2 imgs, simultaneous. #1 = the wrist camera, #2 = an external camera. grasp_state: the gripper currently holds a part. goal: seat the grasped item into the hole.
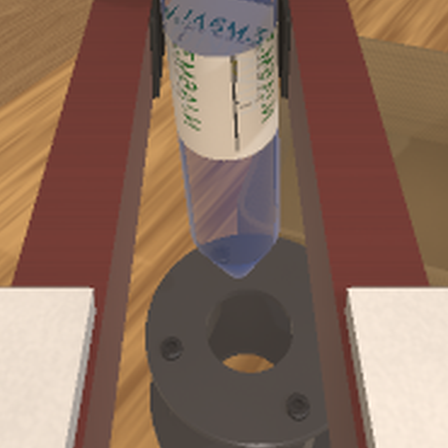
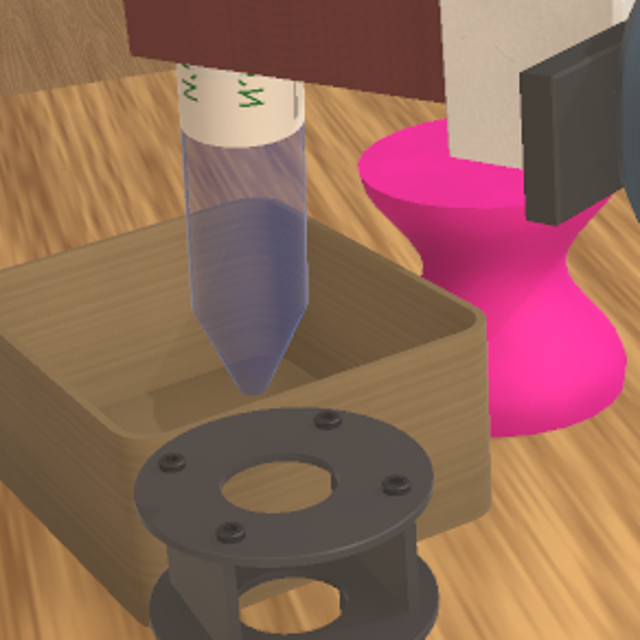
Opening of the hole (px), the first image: (249,328)
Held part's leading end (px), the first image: (238,268)
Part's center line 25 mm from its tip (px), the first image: (234,219)
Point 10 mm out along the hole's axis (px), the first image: (249,308)
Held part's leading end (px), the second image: (252,387)
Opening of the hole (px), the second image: (279,482)
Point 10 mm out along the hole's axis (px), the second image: (275,445)
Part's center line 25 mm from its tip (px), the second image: (249,295)
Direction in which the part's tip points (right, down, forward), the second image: [0.09, 0.83, 0.54]
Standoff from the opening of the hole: 27 mm
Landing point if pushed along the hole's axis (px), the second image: (262,486)
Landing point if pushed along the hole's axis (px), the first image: (237,322)
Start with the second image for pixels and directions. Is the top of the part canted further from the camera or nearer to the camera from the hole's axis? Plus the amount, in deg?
7° nearer
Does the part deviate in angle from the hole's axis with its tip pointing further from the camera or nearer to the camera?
Further
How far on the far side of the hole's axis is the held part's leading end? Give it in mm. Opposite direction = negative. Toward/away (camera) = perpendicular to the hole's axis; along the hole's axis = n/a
-1
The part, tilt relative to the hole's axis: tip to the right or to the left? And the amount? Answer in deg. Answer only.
2° left
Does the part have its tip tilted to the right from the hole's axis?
No
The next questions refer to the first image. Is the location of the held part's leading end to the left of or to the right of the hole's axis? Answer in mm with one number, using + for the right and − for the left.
-4
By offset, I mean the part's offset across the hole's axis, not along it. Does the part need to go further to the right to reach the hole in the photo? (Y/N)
Y
